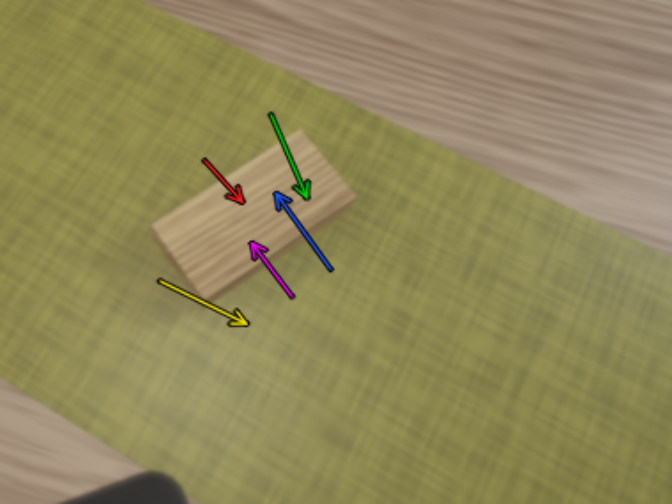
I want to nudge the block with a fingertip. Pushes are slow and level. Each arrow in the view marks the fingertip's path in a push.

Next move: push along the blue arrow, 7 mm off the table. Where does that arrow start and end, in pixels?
From (331, 269) to (276, 193)

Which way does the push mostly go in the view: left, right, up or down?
up

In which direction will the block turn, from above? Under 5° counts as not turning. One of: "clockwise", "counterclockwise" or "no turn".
counterclockwise
